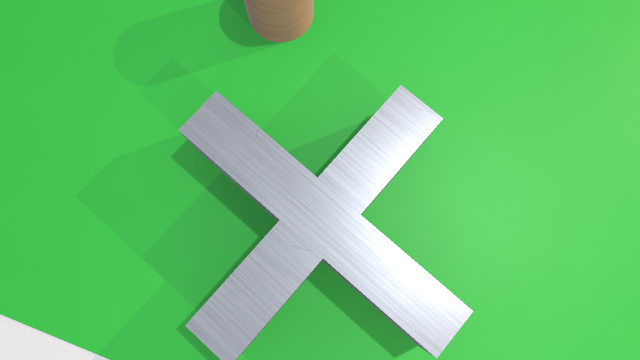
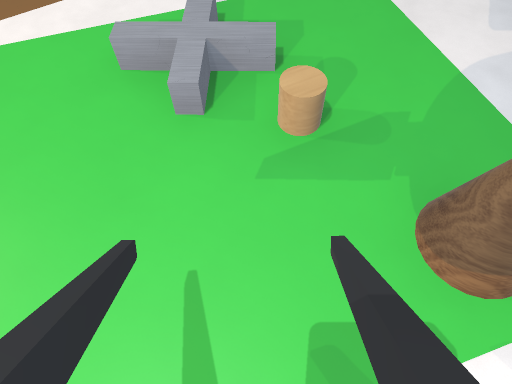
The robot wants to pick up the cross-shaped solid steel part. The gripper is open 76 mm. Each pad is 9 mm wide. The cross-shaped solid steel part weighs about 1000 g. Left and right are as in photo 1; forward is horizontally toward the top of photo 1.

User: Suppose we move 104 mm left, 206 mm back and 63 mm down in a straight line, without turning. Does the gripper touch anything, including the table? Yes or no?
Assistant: Yes
